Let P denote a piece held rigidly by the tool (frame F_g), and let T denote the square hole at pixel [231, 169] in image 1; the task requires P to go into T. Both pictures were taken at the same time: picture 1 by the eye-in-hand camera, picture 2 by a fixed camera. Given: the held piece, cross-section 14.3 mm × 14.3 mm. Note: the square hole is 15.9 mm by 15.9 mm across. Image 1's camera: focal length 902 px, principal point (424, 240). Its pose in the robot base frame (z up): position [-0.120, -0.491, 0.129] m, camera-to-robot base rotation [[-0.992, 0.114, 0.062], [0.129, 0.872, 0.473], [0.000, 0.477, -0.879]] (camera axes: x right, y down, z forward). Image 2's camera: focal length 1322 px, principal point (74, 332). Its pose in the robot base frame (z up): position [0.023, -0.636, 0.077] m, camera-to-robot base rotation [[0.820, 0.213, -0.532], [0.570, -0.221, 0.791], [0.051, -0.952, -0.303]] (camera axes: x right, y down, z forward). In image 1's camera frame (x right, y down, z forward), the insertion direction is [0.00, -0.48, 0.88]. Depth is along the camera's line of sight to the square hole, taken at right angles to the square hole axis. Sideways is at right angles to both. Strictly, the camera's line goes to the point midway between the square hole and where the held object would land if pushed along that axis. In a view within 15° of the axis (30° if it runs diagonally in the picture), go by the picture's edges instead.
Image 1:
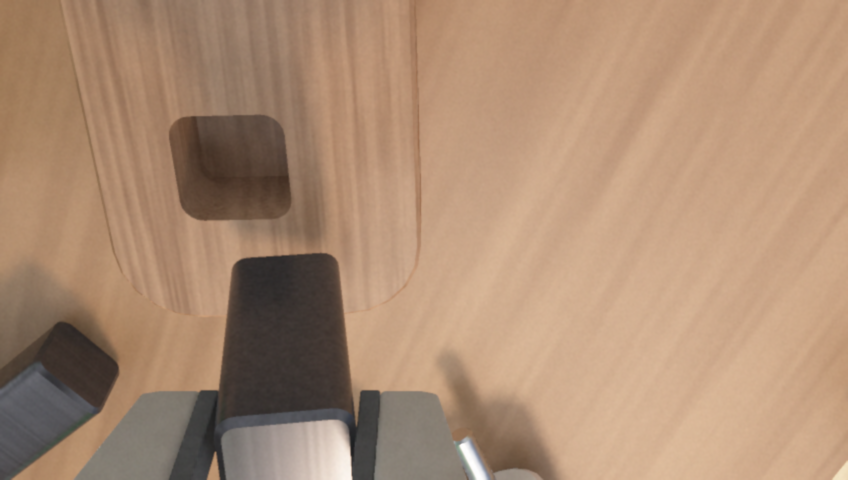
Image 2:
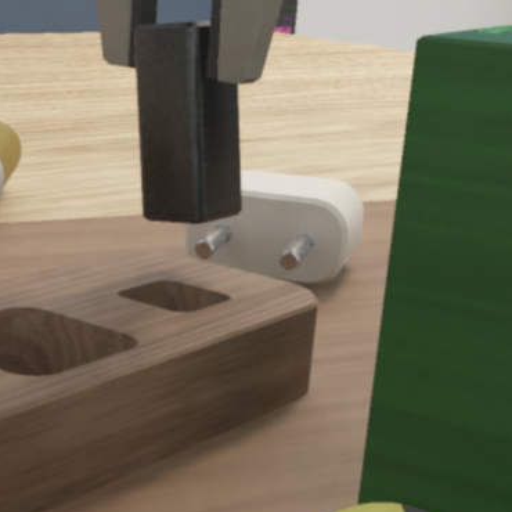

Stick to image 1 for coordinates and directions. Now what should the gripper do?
Tilt the piece's back end 7 deg left and 4 deg to the far side, pivoting on its leading end. Move the piece 0.0130 m left and 0.0107 m to the near side. Then slide it straight in.
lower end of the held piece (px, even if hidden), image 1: (288, 298)
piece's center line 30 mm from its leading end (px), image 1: (288, 441)
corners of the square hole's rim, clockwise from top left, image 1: (165, 116), (282, 114), (293, 218), (183, 221)
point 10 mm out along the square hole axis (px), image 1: (216, 200)
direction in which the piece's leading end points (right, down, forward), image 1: [-0.13, -0.46, 0.88]
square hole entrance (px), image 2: (174, 295)
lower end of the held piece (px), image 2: (192, 217)
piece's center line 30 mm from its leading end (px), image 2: (186, 50)
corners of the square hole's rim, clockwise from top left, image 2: (110, 293), (165, 278), (238, 297), (184, 314)
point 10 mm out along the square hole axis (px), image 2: (178, 239)
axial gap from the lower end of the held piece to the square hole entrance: 0.0104 m
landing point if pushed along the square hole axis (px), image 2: (188, 272)
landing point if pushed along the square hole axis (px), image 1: (297, 260)
